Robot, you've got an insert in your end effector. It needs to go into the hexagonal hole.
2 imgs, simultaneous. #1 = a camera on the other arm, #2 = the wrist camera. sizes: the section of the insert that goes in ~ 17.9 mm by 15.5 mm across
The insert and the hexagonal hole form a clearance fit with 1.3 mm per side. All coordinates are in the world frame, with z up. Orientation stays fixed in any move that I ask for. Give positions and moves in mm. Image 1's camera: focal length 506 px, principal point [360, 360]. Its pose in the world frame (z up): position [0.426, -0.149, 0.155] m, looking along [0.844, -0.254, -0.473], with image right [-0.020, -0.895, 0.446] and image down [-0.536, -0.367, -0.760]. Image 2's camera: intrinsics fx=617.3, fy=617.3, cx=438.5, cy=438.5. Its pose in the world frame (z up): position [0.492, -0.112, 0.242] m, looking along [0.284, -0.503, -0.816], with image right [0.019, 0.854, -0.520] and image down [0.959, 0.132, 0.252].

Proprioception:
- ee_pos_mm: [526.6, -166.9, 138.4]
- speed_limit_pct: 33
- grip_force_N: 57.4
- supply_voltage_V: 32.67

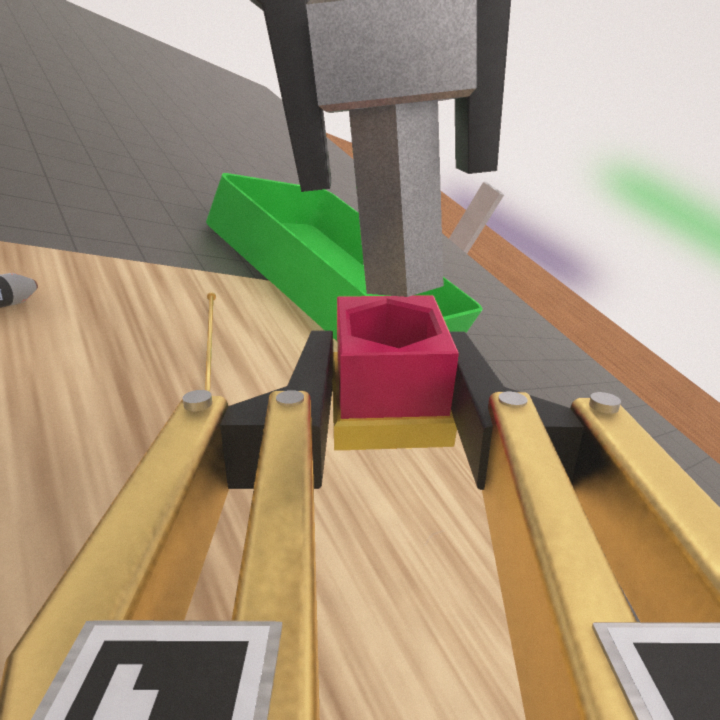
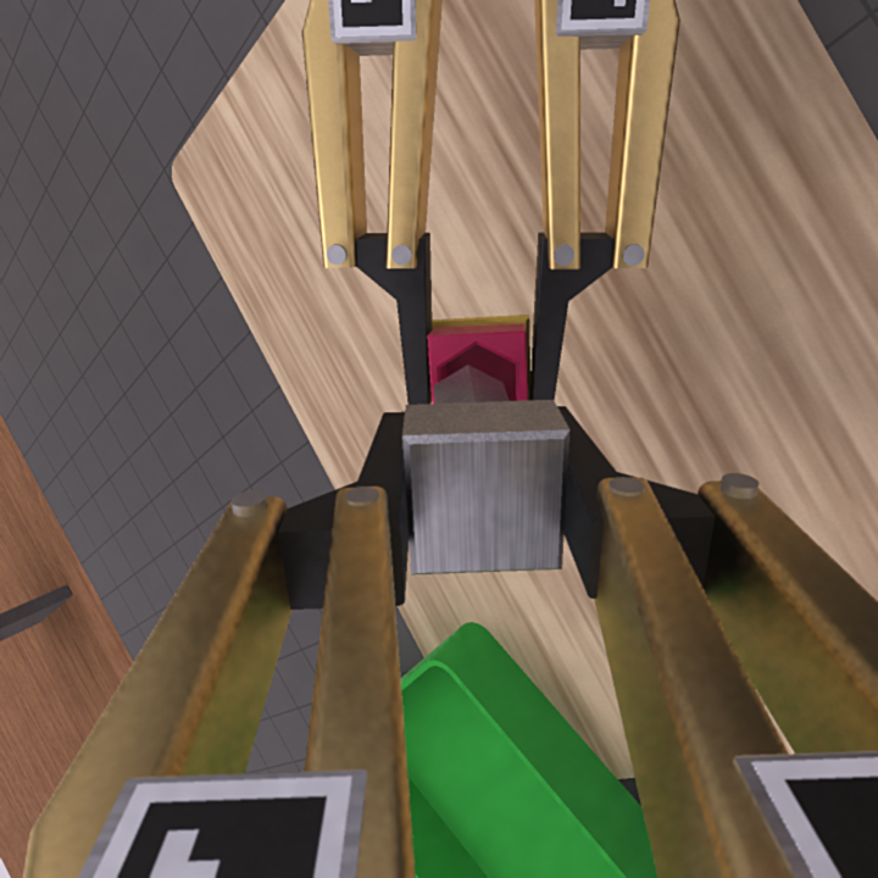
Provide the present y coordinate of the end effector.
-166.9

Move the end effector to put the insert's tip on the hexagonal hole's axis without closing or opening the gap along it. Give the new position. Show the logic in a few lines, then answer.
Now at [526.6, -166.9, 138.4]
Move by [-1.7, 1.8, -0.8]
x: 526.6 - 1.7 = 524.9
y: -166.9 + 1.8 = -165.1
z: 138.4 - 0.8 = 137.6
Answer: [524.9, -165.1, 137.6]

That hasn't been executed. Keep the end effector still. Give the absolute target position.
[526.6, -166.9, 138.4]
